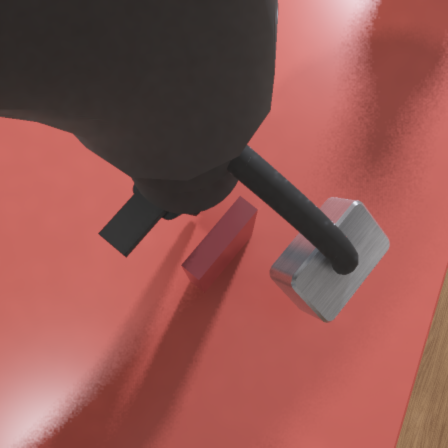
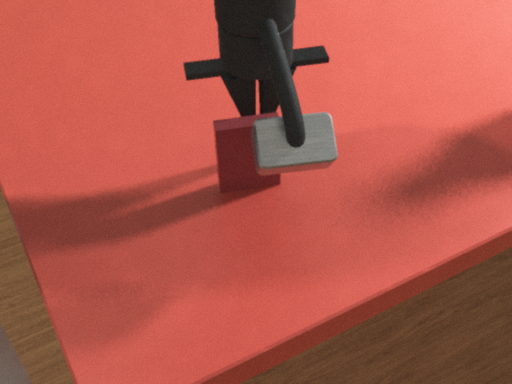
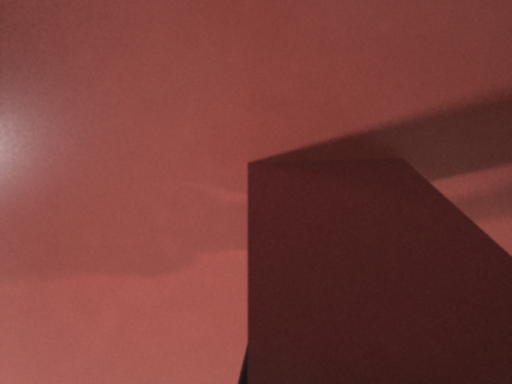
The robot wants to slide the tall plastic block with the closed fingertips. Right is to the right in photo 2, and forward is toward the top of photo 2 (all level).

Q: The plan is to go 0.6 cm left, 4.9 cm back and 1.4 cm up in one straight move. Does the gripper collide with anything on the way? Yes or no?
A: Yes
